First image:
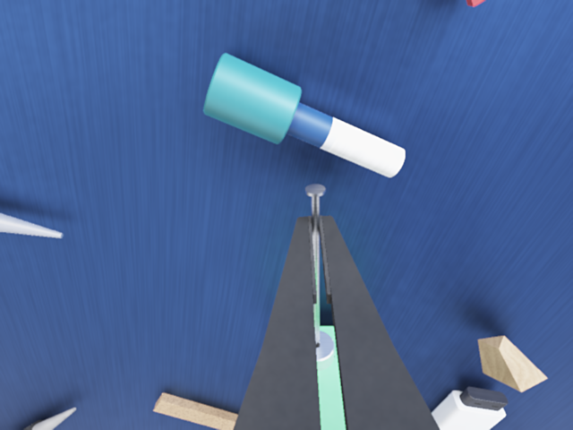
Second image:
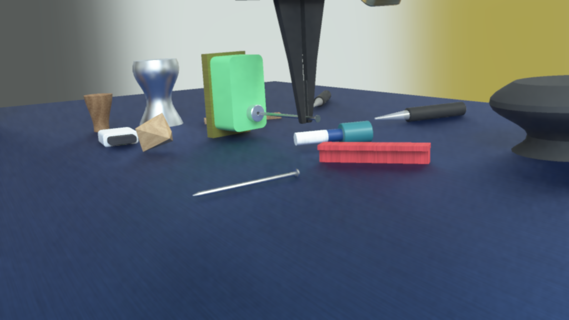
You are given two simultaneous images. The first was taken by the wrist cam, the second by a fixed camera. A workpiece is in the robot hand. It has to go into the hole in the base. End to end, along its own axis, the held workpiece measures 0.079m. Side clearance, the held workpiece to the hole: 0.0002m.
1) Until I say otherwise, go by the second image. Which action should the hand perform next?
It's lined up and straight, so push it straight in.
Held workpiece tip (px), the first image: (316, 344)
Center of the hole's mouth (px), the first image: (316, 344)
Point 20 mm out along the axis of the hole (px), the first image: (316, 313)
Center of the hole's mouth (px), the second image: (258, 113)
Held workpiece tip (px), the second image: (258, 113)
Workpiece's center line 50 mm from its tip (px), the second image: (294, 116)
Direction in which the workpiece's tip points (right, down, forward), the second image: [-0.66, -0.11, 0.74]
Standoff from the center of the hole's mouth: 0.2 mm
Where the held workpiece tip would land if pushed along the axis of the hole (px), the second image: (258, 113)
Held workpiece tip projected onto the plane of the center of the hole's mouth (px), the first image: (316, 344)
